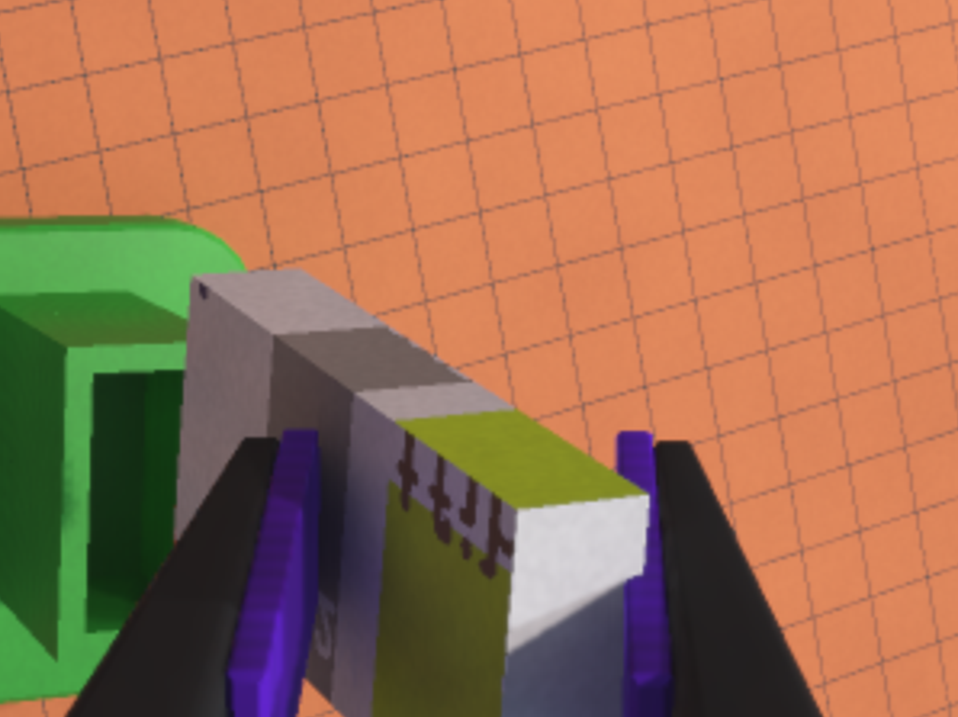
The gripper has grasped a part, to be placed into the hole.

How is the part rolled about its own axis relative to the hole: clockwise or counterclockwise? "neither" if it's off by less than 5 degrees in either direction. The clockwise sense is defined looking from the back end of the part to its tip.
neither

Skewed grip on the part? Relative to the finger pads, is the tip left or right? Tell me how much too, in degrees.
29 degrees left

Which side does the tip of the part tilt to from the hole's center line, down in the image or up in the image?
Up

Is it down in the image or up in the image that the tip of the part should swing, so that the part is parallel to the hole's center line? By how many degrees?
8 degrees down

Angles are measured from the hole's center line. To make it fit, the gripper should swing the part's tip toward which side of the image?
Right

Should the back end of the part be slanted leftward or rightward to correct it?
It should be slanted leftward.

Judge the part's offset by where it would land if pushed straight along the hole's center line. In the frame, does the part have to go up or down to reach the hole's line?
It has to go down in the frame.

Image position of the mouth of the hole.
[146, 499]

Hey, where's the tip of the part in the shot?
[236, 406]

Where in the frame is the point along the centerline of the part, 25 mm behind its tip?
[376, 519]

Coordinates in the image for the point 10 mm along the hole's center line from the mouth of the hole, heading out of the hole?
[178, 523]

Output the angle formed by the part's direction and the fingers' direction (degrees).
29

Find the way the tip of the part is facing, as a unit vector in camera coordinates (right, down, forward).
[-0.49, -0.13, 0.86]

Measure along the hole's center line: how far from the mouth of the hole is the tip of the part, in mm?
30.1 mm

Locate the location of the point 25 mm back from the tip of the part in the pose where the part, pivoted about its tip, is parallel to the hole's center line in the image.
[349, 468]

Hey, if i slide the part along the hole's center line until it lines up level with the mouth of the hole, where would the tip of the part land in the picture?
[132, 348]

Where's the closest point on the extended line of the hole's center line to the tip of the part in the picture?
[252, 579]
